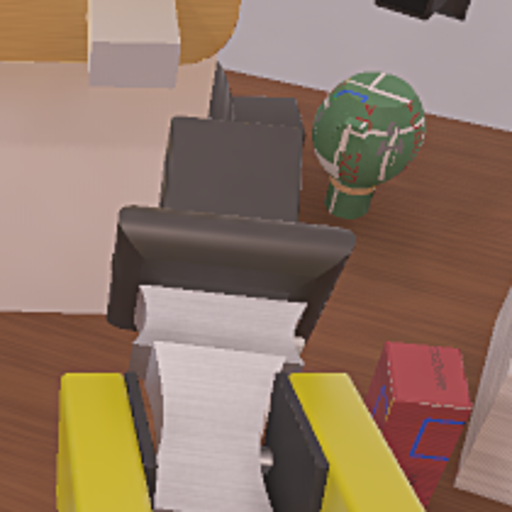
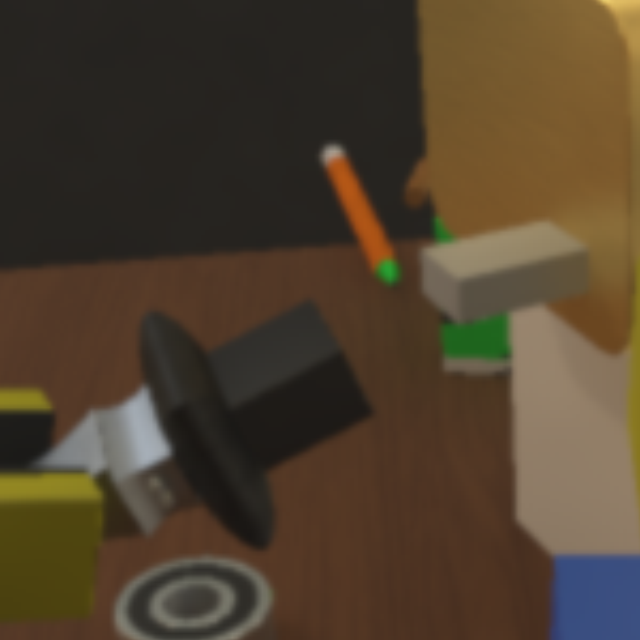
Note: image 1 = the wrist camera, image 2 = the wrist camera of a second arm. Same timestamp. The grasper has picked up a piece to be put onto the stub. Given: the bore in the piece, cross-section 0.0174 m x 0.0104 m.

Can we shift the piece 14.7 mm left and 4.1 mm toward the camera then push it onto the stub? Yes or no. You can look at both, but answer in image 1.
No. Tilt the piece's rear end 11° right and 17° toward the camera, pivoting on its leading end. Then make that move, and push it straight on.
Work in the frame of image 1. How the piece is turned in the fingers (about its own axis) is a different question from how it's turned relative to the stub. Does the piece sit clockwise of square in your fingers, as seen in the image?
No
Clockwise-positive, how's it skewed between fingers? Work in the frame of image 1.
-2°
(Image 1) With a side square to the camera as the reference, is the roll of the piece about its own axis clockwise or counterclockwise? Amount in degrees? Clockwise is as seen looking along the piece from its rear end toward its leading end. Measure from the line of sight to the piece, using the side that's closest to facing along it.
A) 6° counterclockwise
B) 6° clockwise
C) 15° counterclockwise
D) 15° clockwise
B
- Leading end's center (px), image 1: (231, 147)
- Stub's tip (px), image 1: (134, 65)
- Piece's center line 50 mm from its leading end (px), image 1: (208, 418)
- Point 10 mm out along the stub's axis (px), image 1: (136, 94)
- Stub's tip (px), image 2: (440, 286)
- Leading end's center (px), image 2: (343, 354)
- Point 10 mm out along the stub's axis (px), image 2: (389, 298)
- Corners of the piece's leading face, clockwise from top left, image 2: (310, 295), (343, 349), (377, 416), (343, 359)
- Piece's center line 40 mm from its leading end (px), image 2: (132, 465)
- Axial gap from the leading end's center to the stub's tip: 24.9 mm
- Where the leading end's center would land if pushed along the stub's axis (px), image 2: (477, 321)
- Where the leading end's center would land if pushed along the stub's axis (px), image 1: (217, 70)
